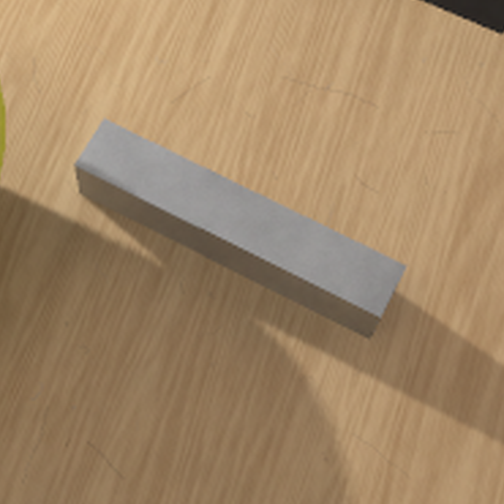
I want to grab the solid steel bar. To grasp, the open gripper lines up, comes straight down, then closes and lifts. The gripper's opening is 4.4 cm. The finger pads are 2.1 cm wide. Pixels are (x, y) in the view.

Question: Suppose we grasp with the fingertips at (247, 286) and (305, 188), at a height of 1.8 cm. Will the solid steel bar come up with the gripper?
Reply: Yes.
